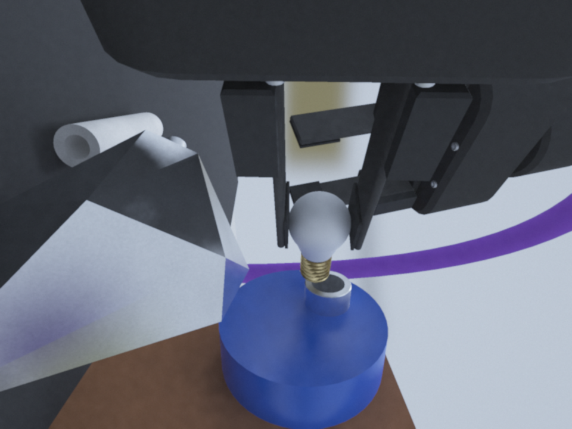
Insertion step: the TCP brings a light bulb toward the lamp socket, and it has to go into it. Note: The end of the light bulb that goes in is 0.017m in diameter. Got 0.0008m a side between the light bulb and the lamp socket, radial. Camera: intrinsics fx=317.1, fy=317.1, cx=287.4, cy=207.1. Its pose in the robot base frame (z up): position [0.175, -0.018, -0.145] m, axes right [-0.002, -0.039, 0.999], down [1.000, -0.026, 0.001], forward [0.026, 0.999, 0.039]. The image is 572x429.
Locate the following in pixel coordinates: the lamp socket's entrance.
[328, 282]
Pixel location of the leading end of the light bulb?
[314, 271]
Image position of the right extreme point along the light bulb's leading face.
[328, 273]
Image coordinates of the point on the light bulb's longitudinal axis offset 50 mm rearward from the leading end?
[321, 200]
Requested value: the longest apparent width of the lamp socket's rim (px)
33 px
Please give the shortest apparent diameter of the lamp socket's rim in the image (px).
19 px
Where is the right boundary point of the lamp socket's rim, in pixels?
[344, 284]
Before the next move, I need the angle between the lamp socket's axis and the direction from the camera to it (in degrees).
56°
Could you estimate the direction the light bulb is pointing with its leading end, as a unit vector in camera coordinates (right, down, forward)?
[-0.01, 0.79, 0.61]
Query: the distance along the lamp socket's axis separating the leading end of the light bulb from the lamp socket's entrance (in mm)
4.8 mm
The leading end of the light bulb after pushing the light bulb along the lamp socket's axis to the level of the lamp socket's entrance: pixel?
[314, 279]
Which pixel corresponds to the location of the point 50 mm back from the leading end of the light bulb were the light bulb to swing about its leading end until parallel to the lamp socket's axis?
[319, 186]
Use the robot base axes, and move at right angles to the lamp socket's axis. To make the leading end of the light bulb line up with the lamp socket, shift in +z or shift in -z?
+z
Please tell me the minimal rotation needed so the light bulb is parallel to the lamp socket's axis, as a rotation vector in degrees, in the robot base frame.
[0, 1, -17]
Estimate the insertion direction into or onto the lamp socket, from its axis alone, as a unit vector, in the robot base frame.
[0.94, 0.33, 0.00]
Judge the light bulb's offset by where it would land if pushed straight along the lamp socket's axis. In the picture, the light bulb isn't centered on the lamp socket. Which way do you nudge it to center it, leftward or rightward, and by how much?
Rightward, 7.7 mm
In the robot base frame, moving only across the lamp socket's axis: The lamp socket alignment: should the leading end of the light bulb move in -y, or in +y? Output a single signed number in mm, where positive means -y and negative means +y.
3.6
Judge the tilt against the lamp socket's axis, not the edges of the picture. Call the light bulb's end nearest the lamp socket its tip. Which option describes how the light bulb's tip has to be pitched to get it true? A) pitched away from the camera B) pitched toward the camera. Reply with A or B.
B
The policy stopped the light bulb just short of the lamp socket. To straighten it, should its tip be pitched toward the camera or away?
Its tip should be pitched toward the camera.
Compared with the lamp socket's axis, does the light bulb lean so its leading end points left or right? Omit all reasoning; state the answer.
Left
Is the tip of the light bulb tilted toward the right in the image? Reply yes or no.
no
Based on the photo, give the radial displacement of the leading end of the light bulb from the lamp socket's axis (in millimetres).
8.1 mm
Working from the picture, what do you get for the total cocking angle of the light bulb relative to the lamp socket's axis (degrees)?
17°
